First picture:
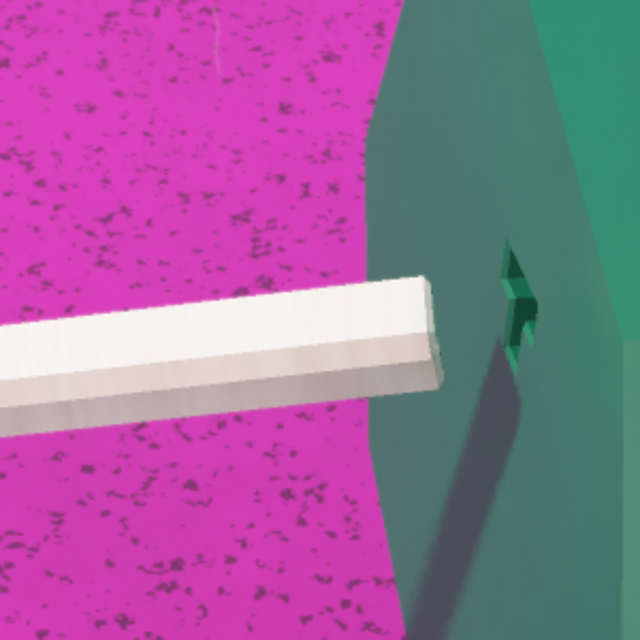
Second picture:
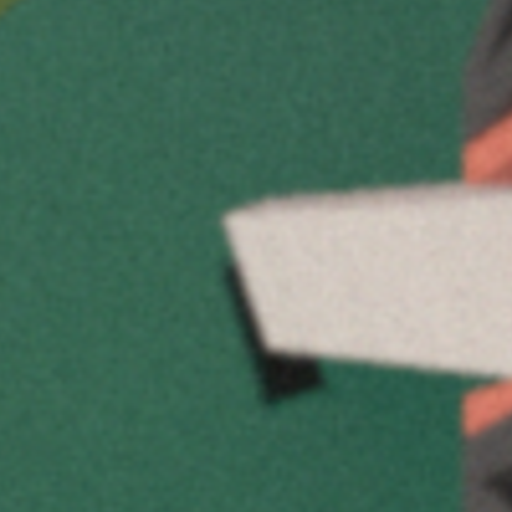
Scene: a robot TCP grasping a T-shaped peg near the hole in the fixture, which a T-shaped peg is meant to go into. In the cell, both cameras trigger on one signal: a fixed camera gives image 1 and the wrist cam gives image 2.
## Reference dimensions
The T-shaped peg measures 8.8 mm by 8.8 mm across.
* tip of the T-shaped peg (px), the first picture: (437, 341)
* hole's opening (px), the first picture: (515, 316)
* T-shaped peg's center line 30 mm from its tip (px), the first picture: (118, 377)
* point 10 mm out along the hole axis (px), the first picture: (410, 323)
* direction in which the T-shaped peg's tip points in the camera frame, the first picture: [0.97, -0.14, -0.18]
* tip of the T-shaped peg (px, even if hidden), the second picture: (307, 258)
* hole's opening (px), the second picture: (318, 313)
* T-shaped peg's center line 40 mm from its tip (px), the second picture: (497, 258)
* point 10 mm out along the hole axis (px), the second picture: (314, 295)
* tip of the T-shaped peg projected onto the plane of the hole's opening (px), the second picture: (311, 274)
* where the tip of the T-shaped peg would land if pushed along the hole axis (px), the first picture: (522, 336)
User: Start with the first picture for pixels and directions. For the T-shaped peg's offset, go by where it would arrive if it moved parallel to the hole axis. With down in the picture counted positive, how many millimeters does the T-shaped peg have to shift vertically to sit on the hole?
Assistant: -1.9 mm
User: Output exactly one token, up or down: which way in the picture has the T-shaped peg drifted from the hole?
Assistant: down
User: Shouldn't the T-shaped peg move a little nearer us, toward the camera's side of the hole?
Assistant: No
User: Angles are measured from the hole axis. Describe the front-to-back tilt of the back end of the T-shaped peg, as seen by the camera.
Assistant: Leaning away from the camera
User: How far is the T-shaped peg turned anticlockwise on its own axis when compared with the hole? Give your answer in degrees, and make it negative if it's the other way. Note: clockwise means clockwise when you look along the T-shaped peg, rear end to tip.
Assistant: 3.2
